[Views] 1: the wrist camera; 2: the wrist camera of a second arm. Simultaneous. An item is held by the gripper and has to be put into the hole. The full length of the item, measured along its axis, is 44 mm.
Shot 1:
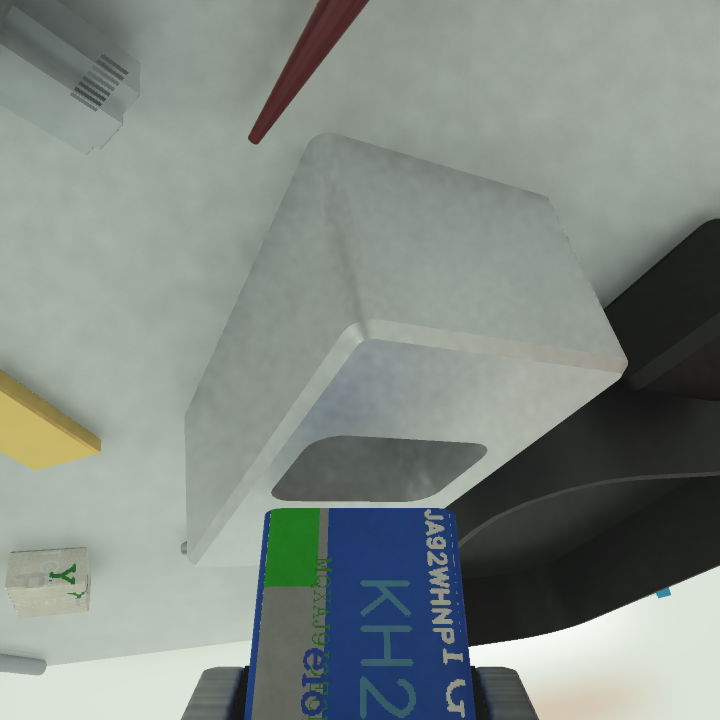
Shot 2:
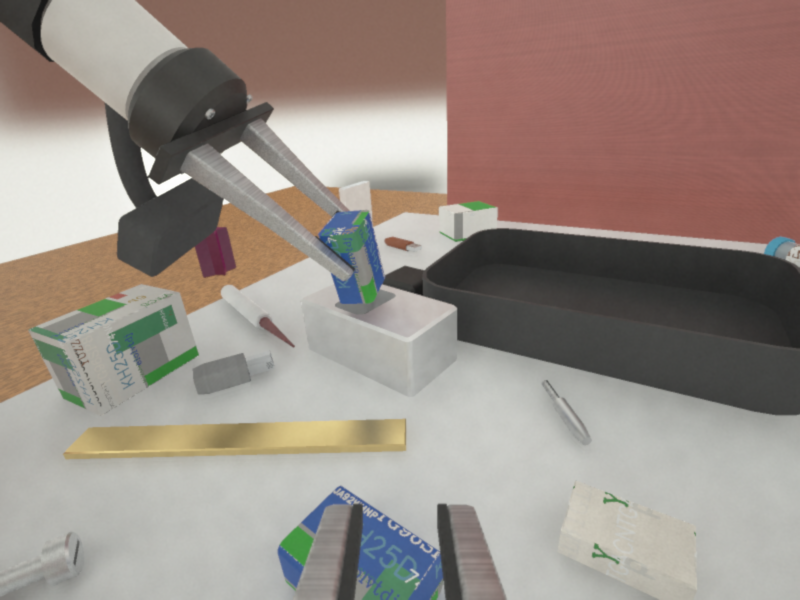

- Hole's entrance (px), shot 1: [379, 473]
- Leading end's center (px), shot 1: [360, 535]
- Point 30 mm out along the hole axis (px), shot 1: [416, 656]
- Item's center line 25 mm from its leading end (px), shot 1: [360, 702]
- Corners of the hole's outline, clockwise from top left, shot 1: [316, 433], [499, 444], [426, 502], [263, 500]
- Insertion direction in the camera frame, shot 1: [-0.17, -0.82, 0.54]
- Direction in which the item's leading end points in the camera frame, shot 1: [0.00, -0.78, 0.62]
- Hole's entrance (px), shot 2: [365, 300]
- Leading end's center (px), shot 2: [363, 288]
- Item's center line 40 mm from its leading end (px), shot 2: [346, 228]
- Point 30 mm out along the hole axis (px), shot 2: [361, 254]
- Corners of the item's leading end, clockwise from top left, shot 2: [354, 276], [386, 274], [372, 303], [338, 304]
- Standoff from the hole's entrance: 10 mm
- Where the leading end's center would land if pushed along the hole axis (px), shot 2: [364, 303]
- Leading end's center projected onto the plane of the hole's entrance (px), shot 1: [350, 480]
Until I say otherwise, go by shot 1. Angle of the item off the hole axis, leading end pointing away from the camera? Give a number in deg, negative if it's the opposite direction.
6.0
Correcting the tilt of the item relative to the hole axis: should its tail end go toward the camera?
No
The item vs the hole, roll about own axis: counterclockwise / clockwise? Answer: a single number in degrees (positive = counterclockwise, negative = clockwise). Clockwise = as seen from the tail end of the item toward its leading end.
25.0
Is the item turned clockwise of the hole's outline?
No.
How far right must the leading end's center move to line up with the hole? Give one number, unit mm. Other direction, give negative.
5
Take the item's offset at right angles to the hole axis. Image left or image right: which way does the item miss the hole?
Image left
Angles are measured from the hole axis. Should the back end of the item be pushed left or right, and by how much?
Right, 9.3°
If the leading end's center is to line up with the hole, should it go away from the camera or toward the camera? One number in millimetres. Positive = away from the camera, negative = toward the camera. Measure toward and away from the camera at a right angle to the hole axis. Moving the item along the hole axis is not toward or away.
-1
